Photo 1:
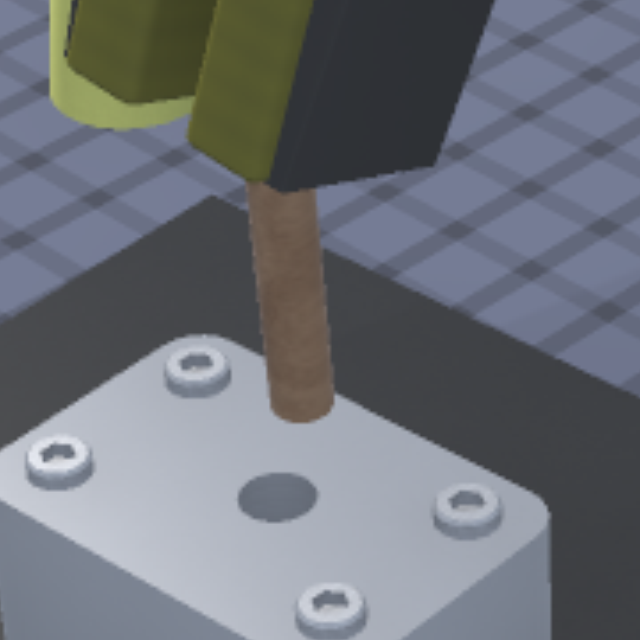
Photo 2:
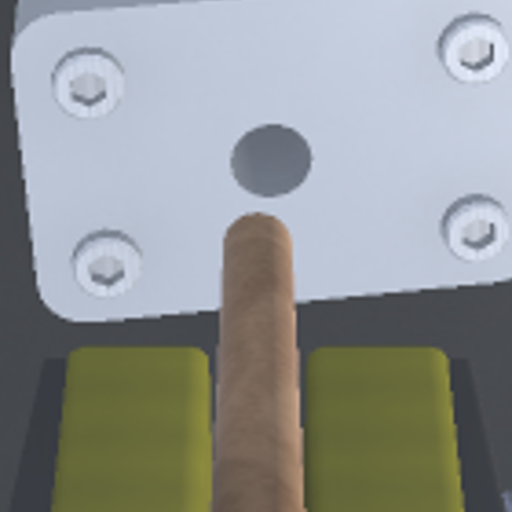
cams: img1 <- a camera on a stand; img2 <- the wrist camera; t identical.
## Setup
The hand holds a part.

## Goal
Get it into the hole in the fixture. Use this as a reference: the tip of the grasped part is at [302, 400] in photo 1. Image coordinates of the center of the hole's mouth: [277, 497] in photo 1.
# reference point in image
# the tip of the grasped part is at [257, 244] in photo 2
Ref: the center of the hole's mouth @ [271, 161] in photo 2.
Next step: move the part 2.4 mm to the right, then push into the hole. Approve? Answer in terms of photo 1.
No. That move goes the wrong way. Tilt the part's rear end 8° further from the camera, pivoting on its tip. Move the part 2.4 mm to the left. Then guide it straight in.
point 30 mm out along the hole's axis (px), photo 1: [249, 162]
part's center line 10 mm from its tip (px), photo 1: [292, 301]
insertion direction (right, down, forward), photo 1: [0.02, 0.75, 0.66]
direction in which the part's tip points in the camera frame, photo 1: [0.03, 0.65, 0.76]
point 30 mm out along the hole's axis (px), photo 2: [321, 406]
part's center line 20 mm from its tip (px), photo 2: [257, 393]
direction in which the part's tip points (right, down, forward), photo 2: [0.00, -0.25, 0.97]
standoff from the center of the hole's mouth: 9.2 mm
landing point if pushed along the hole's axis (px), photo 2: [246, 180]
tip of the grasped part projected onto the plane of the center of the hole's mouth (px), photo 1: [309, 497]
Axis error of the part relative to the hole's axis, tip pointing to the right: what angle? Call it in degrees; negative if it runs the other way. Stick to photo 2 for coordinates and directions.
4
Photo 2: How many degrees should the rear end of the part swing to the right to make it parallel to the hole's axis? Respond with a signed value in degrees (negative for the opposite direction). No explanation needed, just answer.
4
